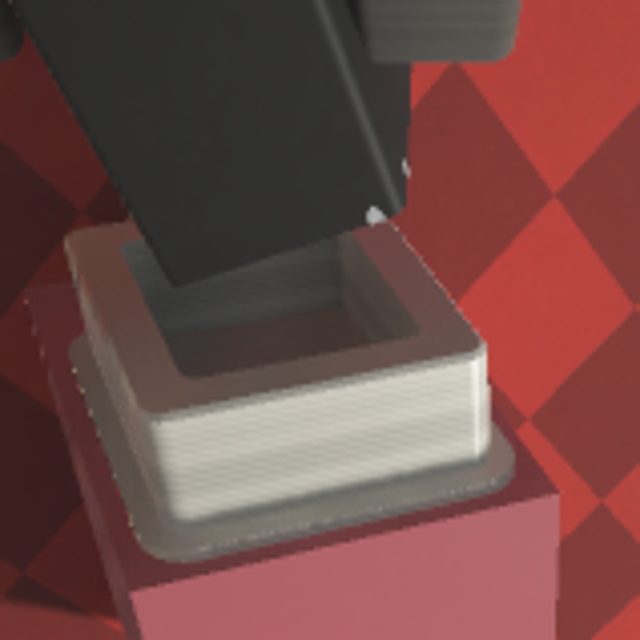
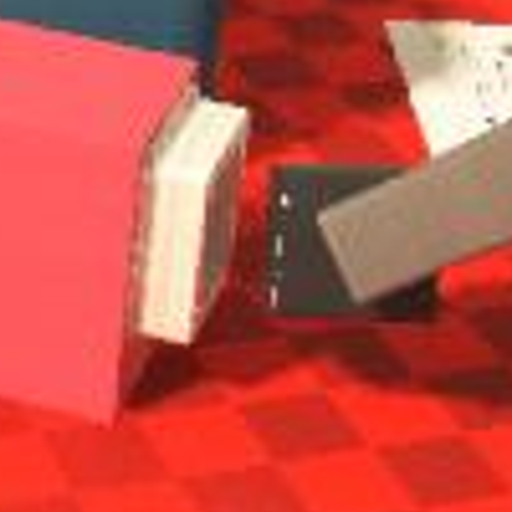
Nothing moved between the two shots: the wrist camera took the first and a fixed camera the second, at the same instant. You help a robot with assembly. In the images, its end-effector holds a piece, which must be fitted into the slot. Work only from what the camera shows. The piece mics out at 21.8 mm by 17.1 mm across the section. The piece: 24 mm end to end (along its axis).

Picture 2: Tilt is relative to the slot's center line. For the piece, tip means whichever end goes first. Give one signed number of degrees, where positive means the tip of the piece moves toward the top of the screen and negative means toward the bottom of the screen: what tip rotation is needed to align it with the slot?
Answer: 10.0
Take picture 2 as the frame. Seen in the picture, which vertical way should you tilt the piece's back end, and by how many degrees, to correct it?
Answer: Down, 10.0°
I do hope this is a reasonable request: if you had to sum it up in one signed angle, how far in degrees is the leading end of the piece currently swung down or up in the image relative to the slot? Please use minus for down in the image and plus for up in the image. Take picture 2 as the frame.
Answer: -10.0°
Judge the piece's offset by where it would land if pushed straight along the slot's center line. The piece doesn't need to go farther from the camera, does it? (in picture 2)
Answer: Yes, it does.
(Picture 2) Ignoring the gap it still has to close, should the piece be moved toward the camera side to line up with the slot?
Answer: No
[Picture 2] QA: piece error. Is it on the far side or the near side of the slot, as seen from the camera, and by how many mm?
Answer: Near side, 3.6 mm
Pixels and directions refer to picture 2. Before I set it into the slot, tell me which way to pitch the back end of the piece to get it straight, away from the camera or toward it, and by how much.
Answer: Toward the camera by 16.4°
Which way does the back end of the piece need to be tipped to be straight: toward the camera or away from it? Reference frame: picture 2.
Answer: The back end needs to be tipped toward the camera.
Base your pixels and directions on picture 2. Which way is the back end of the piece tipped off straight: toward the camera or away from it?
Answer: The back end is tipped away from the camera.
